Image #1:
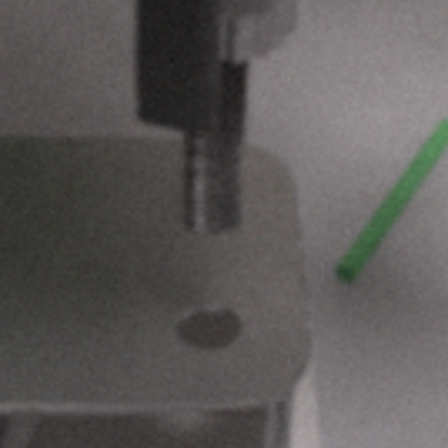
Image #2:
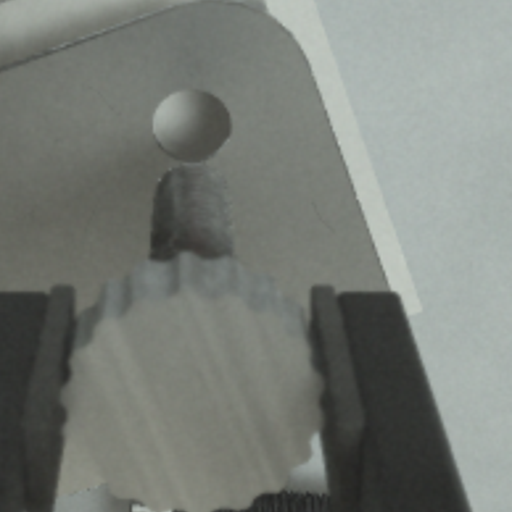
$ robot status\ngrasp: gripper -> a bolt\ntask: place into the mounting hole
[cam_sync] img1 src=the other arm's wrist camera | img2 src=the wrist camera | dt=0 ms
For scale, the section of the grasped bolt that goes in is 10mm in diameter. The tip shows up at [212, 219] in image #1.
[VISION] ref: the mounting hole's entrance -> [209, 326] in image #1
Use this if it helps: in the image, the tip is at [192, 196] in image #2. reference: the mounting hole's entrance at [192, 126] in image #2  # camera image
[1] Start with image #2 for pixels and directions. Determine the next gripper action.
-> It's lined up and straight, so slide it straight in.
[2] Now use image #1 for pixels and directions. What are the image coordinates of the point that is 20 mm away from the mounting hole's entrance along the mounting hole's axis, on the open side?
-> [211, 241]
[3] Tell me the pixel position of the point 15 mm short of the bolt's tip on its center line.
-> [214, 147]
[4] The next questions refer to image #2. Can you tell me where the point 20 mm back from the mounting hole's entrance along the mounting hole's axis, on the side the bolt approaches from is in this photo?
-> [192, 181]
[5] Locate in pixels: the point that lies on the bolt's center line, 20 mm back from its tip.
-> [192, 271]
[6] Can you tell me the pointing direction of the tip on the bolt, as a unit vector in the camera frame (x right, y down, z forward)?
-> [0.00, -0.36, 0.93]
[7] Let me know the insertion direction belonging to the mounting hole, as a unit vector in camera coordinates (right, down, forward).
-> [0.00, -0.36, 0.93]
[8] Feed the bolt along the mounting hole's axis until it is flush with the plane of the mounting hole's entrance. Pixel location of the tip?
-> [192, 126]
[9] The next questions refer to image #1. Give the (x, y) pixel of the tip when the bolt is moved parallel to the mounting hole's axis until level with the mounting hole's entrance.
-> [208, 326]
